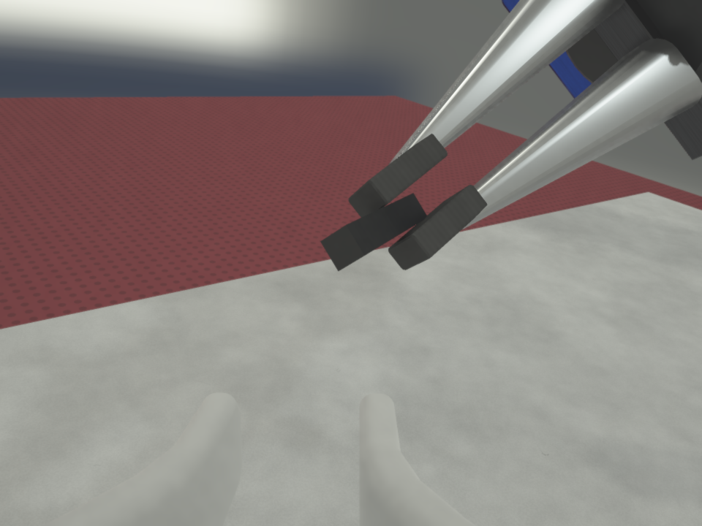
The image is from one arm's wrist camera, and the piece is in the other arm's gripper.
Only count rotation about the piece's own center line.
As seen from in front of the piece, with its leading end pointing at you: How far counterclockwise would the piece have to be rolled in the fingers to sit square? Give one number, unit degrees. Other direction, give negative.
5
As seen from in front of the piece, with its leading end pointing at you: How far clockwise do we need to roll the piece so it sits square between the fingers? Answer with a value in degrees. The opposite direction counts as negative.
-5
